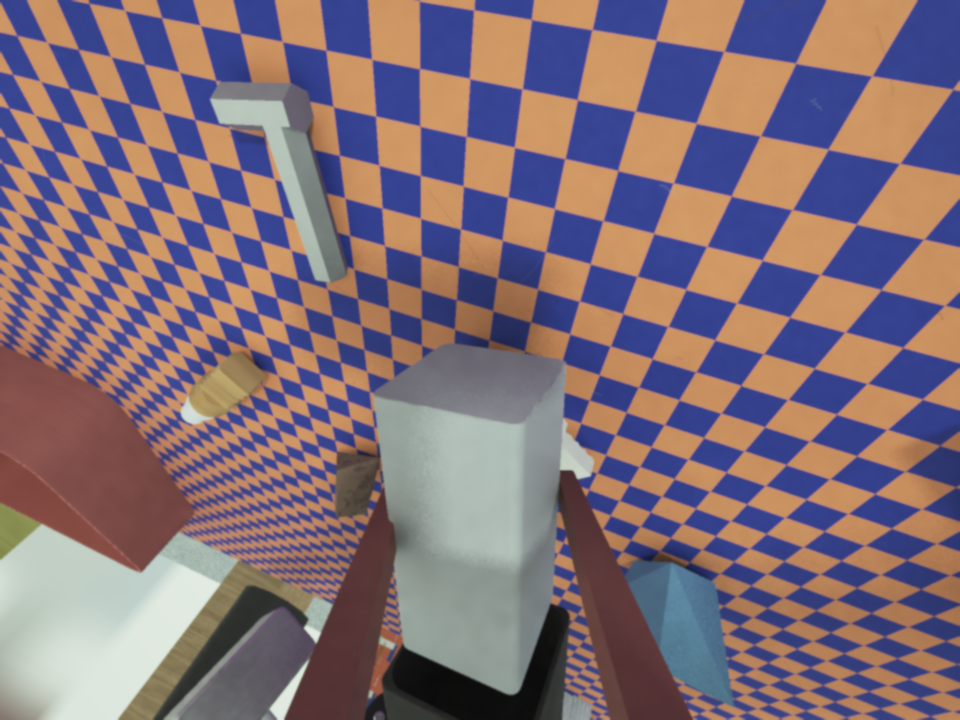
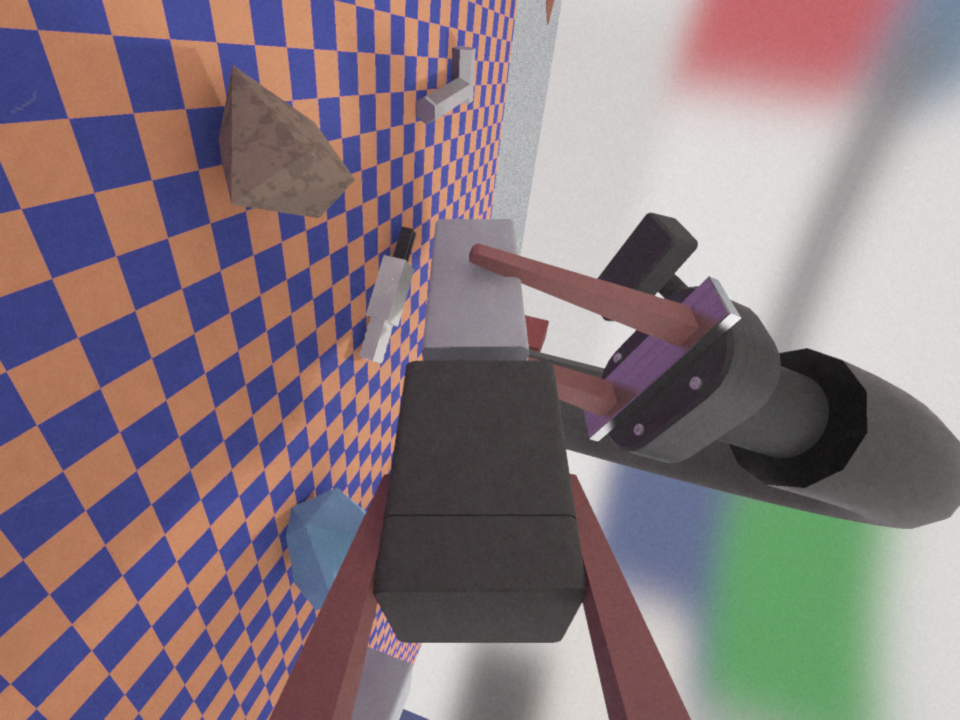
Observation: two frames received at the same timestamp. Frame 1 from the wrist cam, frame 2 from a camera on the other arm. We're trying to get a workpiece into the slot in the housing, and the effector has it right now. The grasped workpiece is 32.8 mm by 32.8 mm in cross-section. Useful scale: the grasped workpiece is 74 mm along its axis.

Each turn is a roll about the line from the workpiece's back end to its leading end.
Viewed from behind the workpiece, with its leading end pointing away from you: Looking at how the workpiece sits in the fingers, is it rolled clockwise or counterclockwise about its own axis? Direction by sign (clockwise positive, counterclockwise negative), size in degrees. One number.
24.9
